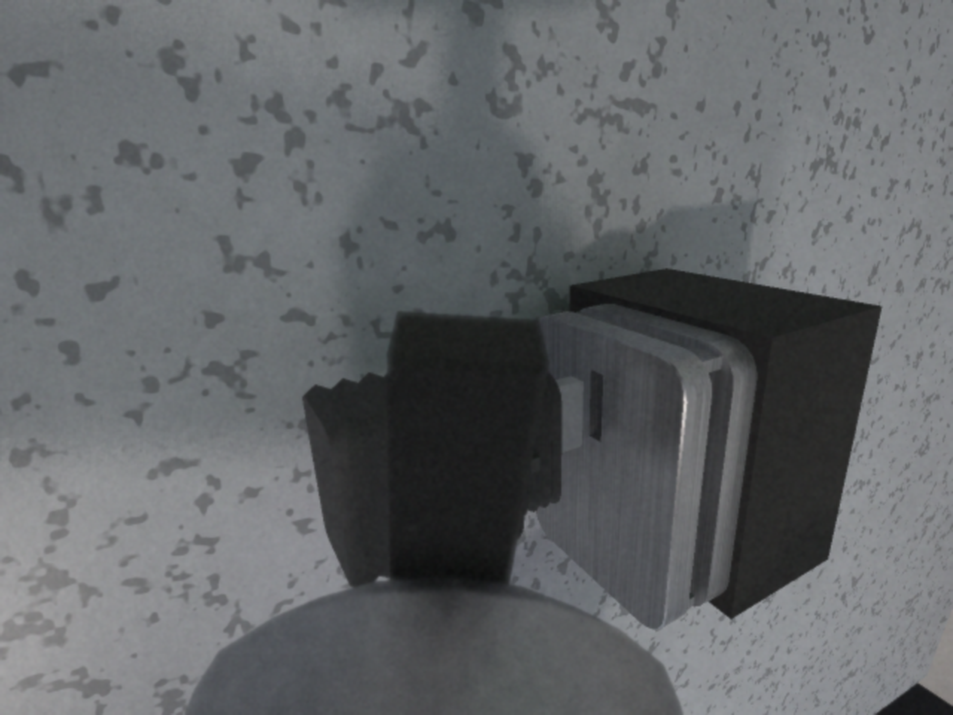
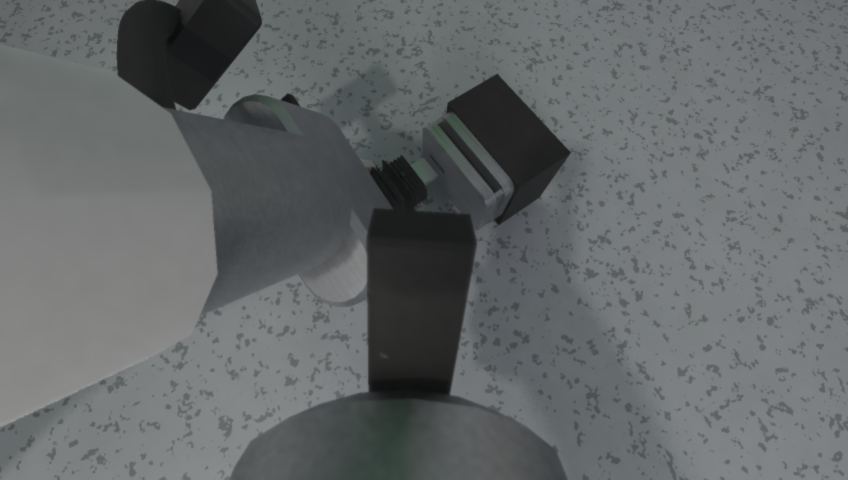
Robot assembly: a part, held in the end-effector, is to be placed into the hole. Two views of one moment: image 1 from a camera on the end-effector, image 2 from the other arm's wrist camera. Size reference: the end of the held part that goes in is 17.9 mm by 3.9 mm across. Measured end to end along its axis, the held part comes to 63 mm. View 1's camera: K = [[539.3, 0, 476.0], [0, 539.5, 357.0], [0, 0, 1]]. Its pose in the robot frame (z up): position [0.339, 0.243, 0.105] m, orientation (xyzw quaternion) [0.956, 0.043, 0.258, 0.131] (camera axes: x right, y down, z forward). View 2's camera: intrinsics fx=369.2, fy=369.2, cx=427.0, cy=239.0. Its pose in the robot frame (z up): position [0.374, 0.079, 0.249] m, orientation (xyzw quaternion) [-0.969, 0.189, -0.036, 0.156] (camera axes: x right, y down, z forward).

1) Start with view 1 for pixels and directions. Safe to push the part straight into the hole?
Yes. It's lined up and straight, so guide it straight in.
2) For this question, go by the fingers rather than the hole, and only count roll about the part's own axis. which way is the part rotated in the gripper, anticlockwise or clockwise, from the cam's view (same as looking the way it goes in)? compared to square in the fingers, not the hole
anticlockwise
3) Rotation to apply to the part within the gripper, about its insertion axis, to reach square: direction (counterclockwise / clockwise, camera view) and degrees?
clockwise, 15°
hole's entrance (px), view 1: (595, 406)
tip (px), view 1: (578, 410)
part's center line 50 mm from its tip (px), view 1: (389, 469)
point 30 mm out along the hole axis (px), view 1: (495, 437)
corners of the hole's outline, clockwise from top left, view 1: (590, 369), (603, 375), (600, 442), (588, 435)
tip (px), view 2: (430, 167)
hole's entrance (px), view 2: (437, 163)
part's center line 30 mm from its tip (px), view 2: (396, 188)
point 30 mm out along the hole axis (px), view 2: (403, 184)
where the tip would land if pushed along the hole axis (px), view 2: (436, 163)
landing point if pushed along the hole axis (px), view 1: (596, 405)
